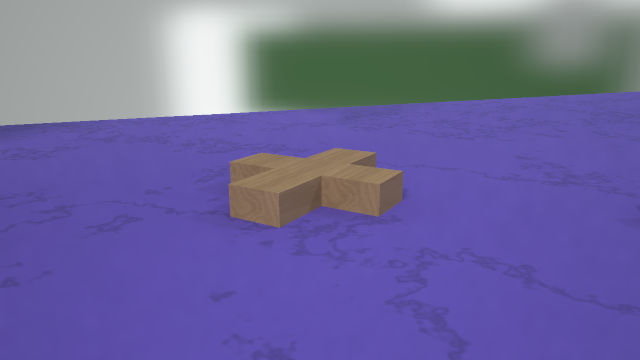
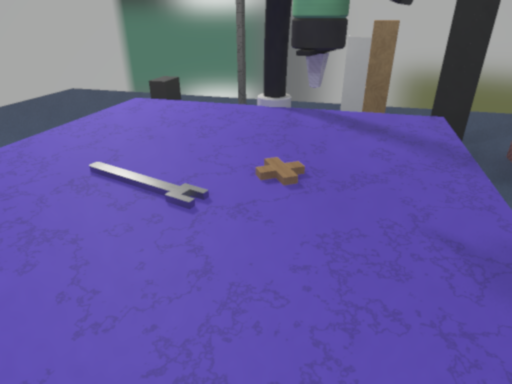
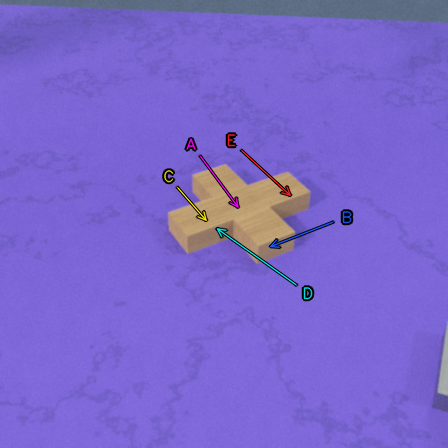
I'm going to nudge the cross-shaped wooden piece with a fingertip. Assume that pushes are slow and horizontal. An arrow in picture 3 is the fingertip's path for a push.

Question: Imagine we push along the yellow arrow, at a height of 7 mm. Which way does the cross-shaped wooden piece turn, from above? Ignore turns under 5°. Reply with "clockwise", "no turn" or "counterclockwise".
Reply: counterclockwise
